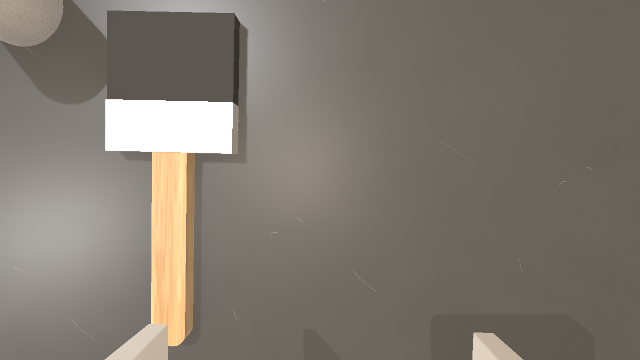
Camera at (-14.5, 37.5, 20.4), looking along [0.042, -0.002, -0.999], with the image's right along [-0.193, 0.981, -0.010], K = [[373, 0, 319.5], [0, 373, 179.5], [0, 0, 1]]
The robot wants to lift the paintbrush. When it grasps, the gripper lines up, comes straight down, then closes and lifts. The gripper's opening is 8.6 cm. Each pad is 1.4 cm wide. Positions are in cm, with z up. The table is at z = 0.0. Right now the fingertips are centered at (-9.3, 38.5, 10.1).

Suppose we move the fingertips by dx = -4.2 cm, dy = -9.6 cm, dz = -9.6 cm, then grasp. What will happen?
It's held firmly, and lifts cleanly.

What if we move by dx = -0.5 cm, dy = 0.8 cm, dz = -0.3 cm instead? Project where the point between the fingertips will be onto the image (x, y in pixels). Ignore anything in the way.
(349, 337)

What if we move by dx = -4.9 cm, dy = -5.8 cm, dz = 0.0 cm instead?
(150, 141)

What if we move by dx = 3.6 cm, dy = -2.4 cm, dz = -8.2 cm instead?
(261, 331)

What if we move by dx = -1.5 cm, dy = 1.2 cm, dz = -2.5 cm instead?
(363, 282)

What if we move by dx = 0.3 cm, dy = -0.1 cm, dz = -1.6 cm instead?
(314, 336)
